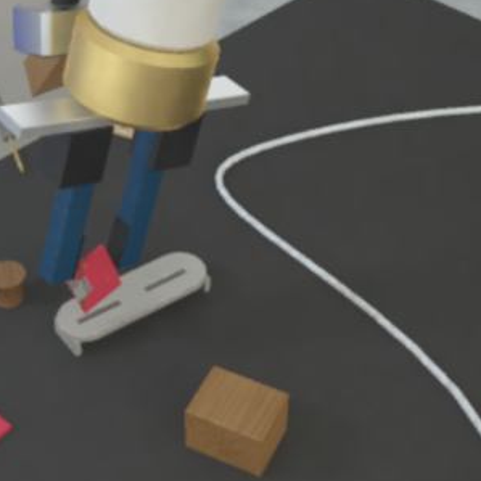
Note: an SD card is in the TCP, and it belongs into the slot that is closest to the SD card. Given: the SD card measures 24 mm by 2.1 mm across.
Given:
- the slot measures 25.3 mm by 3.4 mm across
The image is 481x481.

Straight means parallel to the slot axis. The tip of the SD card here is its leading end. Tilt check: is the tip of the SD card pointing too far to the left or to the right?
right
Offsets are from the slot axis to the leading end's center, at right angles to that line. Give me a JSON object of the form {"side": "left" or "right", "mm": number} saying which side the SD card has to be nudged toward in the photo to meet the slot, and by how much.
{"side": "left", "mm": 2.3}
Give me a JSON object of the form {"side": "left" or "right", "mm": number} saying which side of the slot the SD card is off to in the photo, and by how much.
{"side": "right", "mm": 2.3}
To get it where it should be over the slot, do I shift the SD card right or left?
left
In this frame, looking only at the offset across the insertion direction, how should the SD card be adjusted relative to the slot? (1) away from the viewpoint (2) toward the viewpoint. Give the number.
1
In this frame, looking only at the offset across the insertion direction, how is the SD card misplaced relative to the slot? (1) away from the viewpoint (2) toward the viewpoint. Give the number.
2
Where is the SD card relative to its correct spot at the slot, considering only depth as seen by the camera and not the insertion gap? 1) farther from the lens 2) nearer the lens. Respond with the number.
2
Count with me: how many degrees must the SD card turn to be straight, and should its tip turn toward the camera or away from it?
9 degrees, toward the camera.
